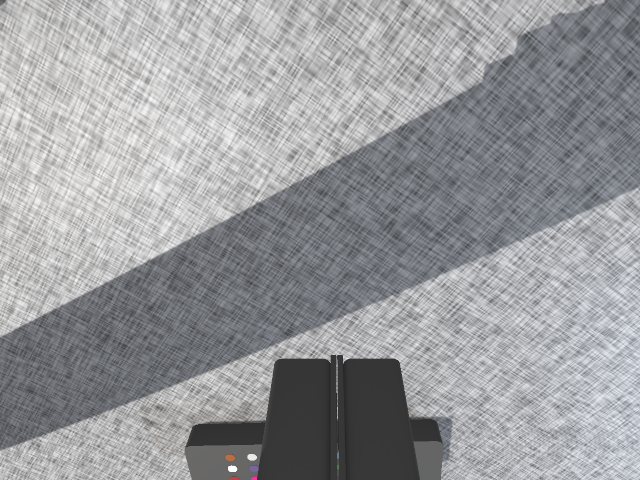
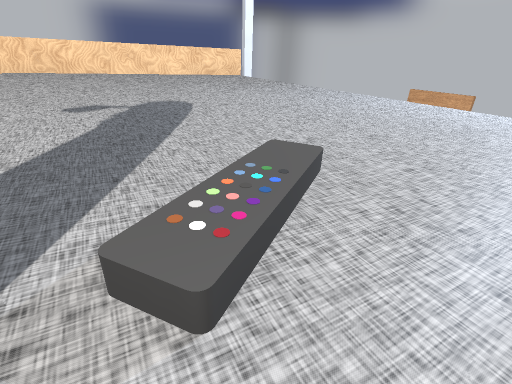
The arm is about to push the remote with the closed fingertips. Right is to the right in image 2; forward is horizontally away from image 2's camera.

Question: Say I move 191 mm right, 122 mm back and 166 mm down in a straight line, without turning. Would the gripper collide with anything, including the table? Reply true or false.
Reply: true
